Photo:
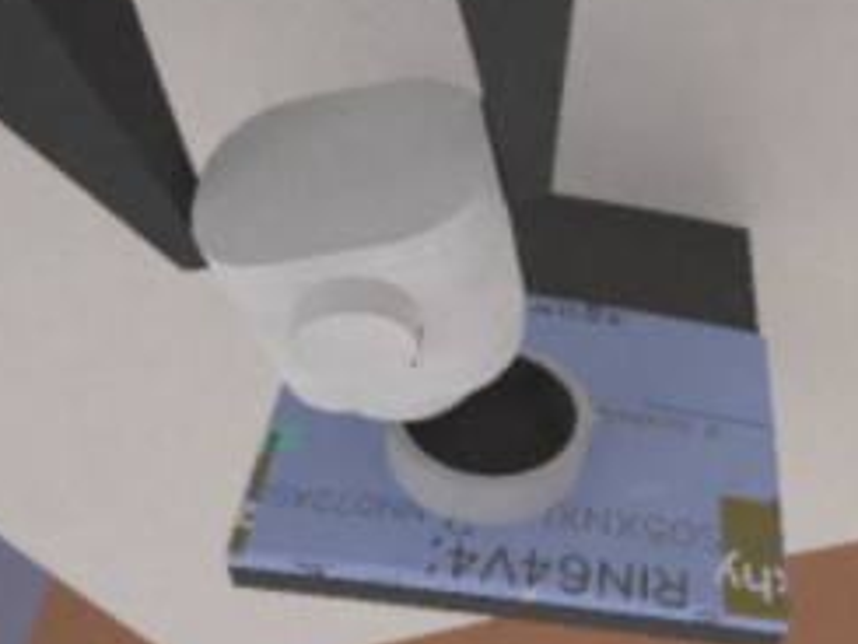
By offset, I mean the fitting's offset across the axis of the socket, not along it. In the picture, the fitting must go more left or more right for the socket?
More right

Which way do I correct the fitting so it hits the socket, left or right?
right

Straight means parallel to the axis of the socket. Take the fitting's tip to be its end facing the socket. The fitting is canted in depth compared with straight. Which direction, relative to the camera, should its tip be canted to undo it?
Toward the camera

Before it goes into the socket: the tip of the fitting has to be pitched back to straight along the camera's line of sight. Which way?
Toward the lens

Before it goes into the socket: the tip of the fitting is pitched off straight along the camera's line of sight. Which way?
Away from the lens

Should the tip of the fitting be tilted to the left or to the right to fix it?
The tip should be tilted to the left.

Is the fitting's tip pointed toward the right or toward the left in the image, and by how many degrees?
Toward the right, 13°
